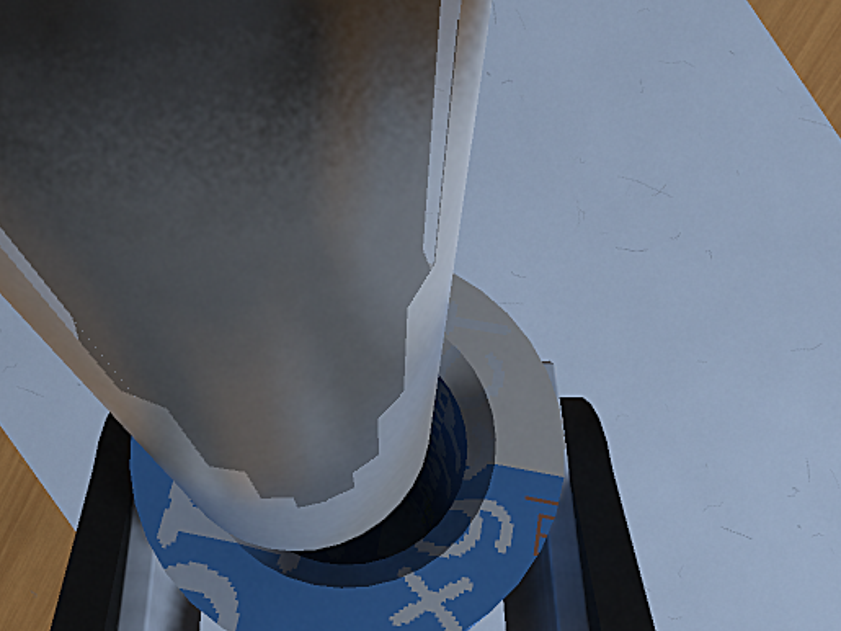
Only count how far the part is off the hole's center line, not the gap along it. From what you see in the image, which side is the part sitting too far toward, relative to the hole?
The left

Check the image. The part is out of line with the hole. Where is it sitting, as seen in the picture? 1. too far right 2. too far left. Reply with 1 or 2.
2

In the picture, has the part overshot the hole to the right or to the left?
It has overshot to the left.
